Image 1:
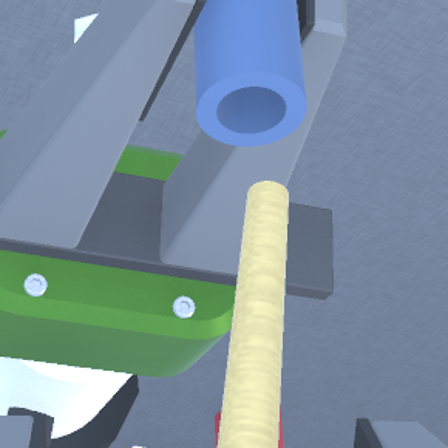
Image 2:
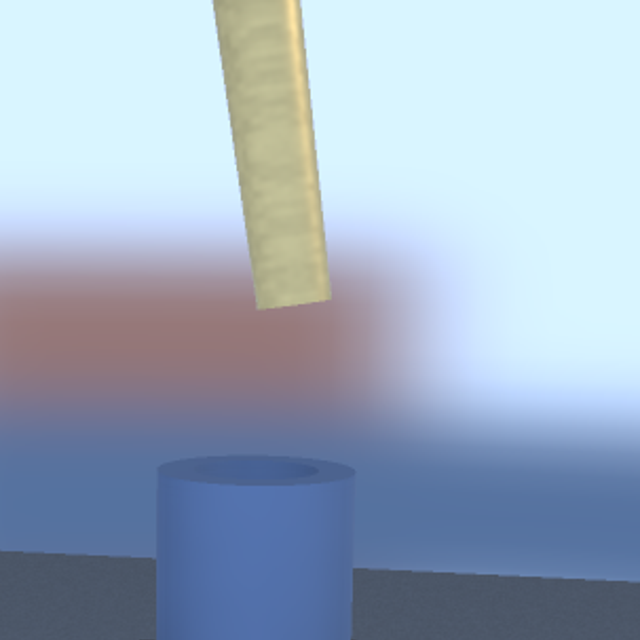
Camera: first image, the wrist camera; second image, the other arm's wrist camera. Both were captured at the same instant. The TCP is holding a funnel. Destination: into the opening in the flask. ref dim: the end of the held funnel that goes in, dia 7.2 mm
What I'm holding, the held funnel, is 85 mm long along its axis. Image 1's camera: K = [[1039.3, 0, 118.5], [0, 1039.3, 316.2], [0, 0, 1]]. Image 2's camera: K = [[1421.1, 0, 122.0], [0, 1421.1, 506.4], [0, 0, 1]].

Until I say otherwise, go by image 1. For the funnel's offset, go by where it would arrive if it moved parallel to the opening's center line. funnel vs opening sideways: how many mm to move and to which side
1.6 mm, left
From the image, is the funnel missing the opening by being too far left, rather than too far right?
No
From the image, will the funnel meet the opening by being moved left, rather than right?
Yes
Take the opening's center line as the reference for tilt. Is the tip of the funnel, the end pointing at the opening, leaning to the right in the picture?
Yes
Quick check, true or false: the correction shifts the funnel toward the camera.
True
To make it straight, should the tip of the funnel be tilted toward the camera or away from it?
The tip should be tilted 6° toward the camera.
